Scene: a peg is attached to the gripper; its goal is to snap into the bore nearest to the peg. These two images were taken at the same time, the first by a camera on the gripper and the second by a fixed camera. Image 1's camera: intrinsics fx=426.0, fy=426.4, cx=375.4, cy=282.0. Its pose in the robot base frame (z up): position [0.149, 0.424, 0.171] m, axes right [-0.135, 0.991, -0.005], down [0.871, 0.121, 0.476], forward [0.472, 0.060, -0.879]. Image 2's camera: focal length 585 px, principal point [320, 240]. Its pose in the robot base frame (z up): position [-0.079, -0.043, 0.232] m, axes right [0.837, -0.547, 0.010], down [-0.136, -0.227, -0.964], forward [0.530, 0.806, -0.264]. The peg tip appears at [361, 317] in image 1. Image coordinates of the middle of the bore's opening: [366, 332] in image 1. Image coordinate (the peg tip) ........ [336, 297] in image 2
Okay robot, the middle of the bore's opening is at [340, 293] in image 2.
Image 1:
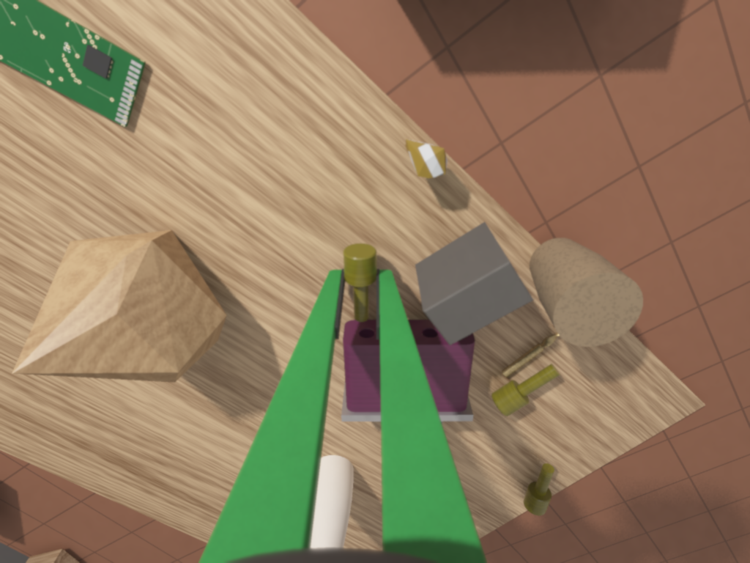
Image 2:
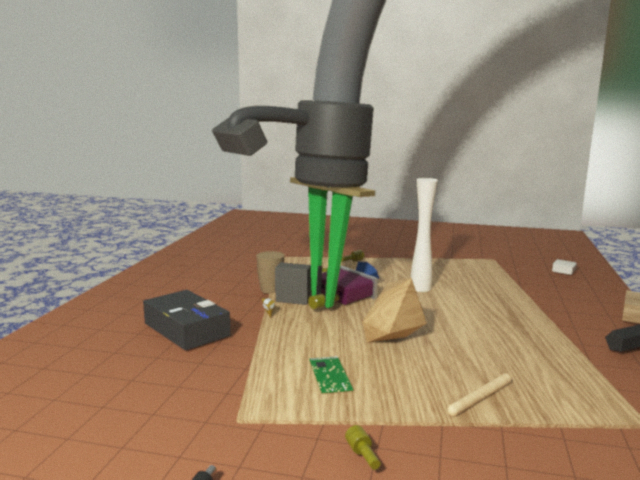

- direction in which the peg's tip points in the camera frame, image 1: [0.00, 0.84, 0.54]
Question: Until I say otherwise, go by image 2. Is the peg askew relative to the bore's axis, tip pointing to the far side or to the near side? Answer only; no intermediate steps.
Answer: far side
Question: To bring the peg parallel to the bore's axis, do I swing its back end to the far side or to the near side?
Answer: far side
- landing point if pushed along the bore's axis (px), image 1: [361, 330]
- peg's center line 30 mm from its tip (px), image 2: [315, 302]
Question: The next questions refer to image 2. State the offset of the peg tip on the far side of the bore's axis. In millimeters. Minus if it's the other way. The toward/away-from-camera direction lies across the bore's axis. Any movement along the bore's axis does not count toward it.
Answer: -1.1
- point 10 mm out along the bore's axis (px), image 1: [366, 314]
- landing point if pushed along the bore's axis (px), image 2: [341, 296]
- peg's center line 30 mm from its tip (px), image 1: [360, 258]
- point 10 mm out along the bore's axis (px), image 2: [333, 295]
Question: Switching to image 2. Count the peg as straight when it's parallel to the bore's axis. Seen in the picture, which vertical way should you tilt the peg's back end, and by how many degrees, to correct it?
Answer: Down, 4.0°
